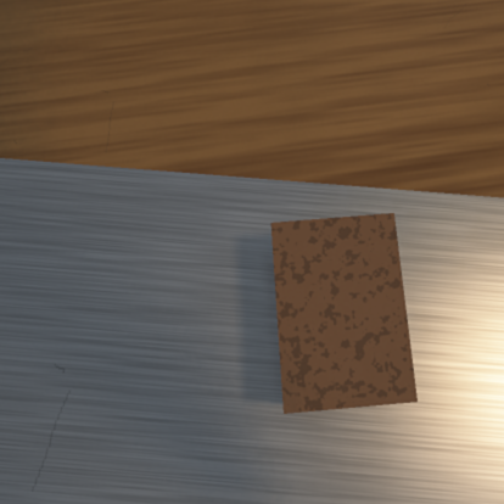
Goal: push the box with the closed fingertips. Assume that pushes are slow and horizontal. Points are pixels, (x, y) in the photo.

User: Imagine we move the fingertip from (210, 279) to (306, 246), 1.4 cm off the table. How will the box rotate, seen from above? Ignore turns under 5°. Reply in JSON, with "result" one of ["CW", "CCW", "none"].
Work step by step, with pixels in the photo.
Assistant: In the photo, it goes mostly right.
The center of mass is at (339, 313).
The push's line passes above the center of mass.
Pushing right, above the center of mass, turns it clockwise.
Answer: {"result": "CW"}
